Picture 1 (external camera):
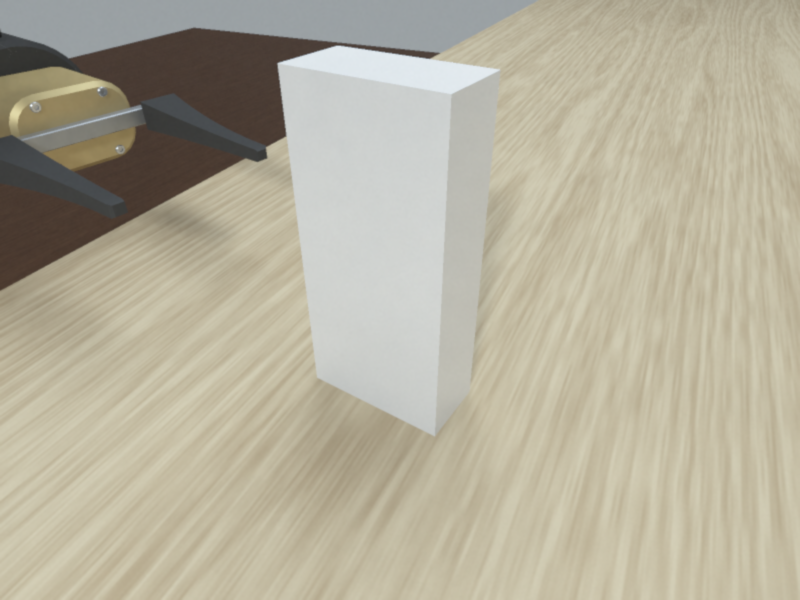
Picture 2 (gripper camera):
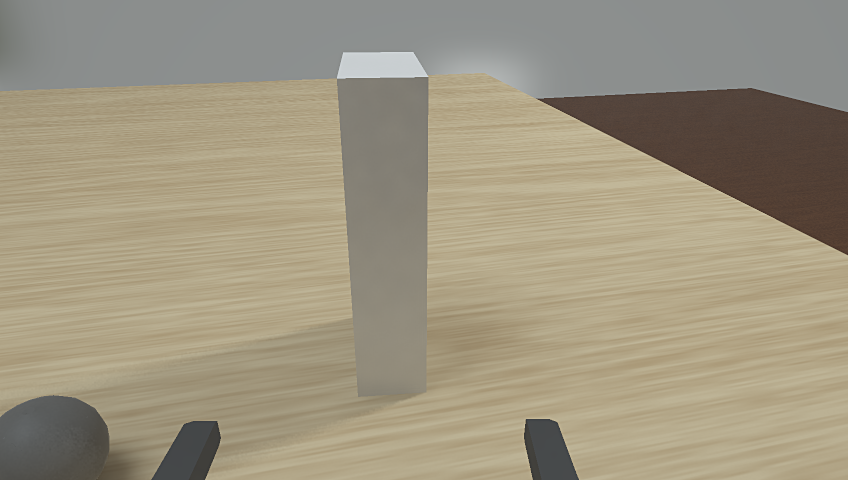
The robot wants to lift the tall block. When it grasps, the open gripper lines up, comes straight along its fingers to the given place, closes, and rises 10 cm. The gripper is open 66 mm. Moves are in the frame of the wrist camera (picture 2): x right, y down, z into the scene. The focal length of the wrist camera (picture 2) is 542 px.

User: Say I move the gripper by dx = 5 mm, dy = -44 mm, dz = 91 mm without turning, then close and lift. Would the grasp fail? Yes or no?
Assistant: No
